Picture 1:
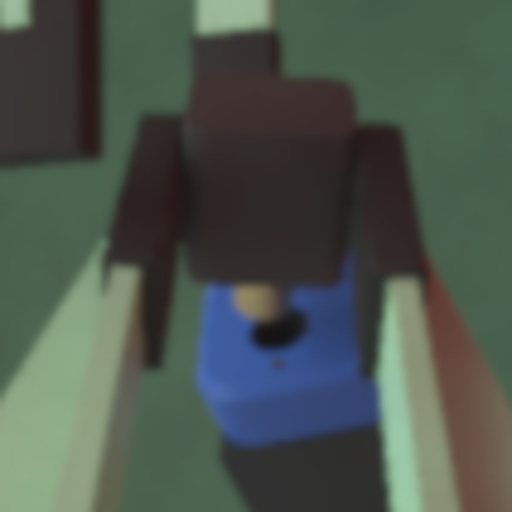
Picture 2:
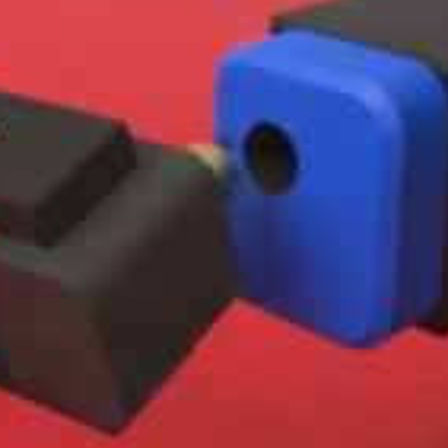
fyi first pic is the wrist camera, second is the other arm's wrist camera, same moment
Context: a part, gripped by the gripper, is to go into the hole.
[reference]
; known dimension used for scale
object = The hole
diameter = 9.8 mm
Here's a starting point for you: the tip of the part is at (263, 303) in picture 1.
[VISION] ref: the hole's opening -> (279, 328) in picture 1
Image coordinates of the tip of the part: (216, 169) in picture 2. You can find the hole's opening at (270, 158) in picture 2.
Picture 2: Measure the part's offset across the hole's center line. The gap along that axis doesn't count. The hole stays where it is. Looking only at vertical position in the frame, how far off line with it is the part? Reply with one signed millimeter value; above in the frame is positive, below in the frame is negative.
+1 mm
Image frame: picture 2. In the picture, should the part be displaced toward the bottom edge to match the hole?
Yes
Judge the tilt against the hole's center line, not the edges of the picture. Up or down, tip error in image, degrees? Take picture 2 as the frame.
Up 20°
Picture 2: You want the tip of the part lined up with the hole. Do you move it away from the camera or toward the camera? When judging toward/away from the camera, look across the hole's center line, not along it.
Toward
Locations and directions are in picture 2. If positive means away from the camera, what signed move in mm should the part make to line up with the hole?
-2 mm
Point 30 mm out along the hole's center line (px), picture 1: (214, 177)
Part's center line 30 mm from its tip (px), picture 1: (271, 121)
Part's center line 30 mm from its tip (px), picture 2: (62, 327)
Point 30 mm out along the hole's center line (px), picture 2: (94, 227)
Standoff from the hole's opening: 8 mm
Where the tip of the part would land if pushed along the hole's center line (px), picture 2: (257, 154)
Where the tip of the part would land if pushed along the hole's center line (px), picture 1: (279, 338)
